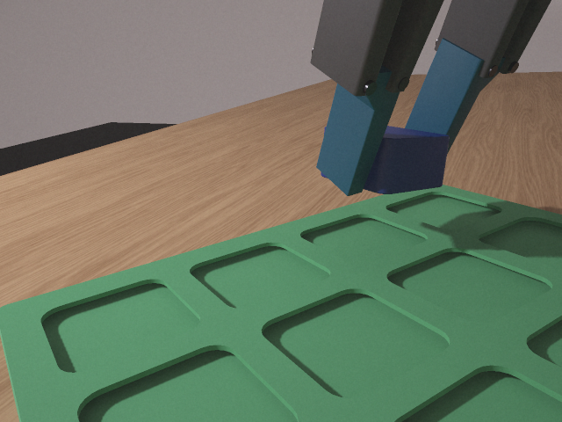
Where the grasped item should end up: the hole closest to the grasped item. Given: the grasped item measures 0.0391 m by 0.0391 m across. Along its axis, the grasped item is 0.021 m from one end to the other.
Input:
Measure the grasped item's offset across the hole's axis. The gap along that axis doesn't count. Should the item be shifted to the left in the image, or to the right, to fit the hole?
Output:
It should be shifted to the left.

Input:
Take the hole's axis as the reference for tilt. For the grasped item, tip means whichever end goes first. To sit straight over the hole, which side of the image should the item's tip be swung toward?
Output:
Right

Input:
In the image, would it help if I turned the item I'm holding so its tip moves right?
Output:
Yes

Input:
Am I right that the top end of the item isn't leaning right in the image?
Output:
No

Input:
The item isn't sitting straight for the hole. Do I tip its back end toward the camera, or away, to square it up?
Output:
Toward

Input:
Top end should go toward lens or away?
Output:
toward
